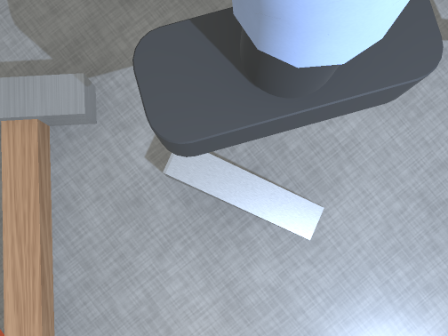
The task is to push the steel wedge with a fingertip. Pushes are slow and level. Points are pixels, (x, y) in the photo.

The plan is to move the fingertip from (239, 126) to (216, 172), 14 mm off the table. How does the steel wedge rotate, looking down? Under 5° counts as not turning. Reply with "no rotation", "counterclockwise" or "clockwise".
counterclockwise
